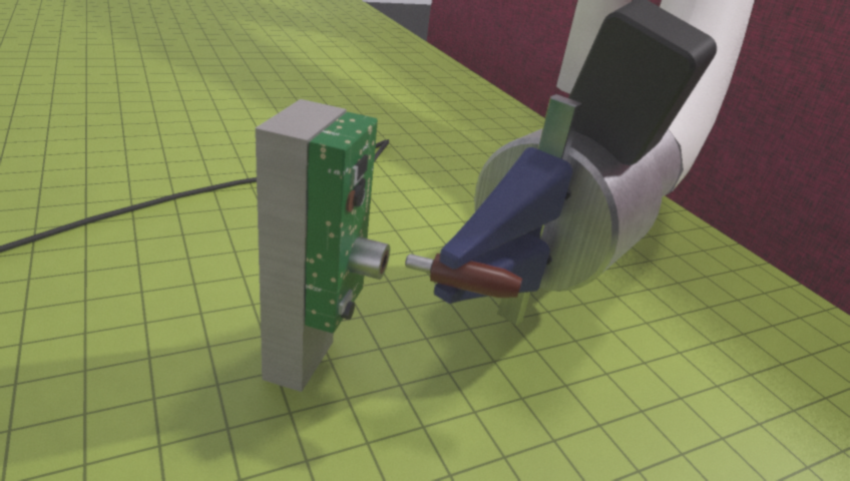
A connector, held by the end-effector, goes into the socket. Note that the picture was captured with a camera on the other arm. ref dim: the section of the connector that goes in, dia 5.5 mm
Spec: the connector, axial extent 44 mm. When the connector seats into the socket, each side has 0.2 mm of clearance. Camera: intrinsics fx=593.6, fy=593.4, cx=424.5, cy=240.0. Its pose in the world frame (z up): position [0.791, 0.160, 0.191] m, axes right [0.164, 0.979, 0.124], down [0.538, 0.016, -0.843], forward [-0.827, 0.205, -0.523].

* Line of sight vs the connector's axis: 79 degrees
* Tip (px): (406, 260)
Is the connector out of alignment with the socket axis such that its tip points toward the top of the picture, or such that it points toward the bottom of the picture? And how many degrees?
1 degree down
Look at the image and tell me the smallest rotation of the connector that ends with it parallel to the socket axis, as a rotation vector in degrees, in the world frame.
[-1, 0, 0]
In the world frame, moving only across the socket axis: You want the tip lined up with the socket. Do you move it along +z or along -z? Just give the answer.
-z
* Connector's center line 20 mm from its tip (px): (456, 272)
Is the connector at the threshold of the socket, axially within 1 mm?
No
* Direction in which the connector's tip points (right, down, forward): [-0.96, -0.23, 0.17]
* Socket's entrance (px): (384, 262)
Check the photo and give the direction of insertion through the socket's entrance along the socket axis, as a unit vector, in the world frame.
[-0.42, -0.91, 0.00]
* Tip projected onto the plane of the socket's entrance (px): (385, 254)
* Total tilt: 1 degree
